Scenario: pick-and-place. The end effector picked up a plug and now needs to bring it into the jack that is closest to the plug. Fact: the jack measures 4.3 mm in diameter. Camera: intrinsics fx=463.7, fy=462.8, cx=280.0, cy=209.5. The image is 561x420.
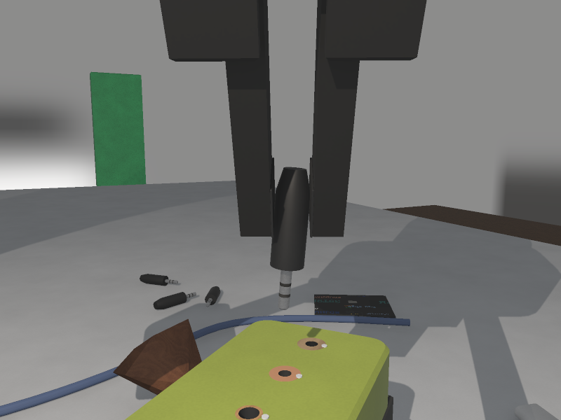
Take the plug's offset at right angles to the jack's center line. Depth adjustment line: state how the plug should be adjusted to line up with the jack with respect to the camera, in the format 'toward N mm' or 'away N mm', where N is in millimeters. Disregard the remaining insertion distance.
away 1.5 mm
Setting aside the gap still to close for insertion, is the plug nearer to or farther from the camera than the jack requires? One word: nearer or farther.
nearer
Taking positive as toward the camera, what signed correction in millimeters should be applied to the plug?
-1.5 mm
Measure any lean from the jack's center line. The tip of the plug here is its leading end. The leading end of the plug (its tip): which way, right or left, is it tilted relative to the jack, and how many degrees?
Left, 5°
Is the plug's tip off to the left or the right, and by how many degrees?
The left, 5°
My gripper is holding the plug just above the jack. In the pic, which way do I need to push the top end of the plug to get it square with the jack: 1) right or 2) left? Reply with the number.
2
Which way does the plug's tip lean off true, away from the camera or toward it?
Away
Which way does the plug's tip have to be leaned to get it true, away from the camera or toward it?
Toward
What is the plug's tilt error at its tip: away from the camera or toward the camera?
The tip is off by 3° away from the camera.
